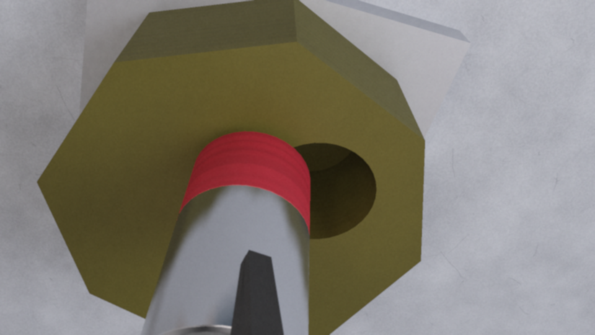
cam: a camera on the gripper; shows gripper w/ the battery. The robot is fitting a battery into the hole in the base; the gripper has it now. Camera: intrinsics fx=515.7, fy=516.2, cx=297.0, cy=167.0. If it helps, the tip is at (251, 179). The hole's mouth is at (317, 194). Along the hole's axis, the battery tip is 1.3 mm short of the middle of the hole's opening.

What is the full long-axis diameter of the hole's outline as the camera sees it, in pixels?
119 px

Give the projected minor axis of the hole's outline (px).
96 px

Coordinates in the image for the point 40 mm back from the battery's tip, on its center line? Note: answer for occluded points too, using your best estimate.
(233, 292)

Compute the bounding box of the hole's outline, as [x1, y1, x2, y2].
[257, 143, 376, 238]

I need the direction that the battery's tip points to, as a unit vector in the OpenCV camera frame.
[0.03, -0.60, 0.80]

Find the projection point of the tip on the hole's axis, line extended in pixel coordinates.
(317, 196)

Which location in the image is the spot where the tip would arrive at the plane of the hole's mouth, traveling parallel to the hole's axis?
(252, 177)

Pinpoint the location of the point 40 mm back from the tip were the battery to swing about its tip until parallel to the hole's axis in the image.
(243, 285)

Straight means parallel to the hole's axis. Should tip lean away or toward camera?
away

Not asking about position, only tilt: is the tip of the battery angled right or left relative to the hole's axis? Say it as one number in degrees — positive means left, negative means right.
-3

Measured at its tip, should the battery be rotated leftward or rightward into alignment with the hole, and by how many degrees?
Leftward, 3°

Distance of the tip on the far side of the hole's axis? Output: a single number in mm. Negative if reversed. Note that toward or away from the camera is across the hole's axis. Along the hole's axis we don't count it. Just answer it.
-6.3

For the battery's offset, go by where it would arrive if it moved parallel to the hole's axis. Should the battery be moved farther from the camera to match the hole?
Yes
